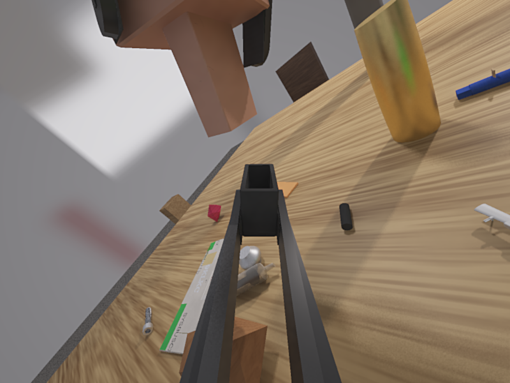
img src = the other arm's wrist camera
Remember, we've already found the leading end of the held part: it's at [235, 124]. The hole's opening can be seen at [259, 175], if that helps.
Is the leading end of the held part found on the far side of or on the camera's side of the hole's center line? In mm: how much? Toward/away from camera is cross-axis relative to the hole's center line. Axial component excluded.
6.2 mm to the far side
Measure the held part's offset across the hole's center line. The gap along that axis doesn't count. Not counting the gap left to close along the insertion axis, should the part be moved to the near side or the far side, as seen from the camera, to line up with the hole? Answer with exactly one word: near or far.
near
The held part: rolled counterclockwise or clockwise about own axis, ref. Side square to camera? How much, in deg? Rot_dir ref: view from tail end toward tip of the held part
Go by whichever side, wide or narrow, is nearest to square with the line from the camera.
30° clockwise
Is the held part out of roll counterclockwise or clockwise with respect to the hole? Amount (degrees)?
21° clockwise
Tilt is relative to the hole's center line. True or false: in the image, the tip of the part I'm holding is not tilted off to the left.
True
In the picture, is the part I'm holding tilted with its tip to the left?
No
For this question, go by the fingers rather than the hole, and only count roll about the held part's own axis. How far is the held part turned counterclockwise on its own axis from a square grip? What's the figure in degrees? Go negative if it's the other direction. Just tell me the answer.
26
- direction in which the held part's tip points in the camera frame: [0.30, 0.84, 0.46]
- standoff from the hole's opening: 30.8 mm
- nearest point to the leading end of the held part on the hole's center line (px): [258, 125]
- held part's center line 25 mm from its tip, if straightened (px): [232, 76]
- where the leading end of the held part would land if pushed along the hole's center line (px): [238, 172]
